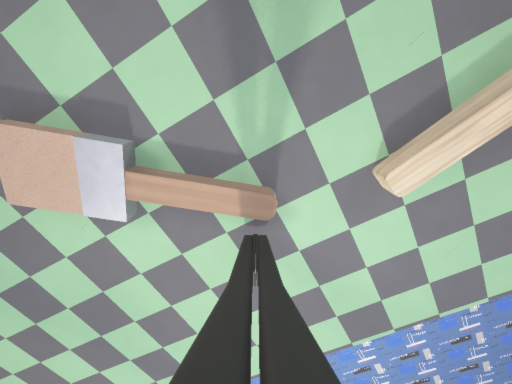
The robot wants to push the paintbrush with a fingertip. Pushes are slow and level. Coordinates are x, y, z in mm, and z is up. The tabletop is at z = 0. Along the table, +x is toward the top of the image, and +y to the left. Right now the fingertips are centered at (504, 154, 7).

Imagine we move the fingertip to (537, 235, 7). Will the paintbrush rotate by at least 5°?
No
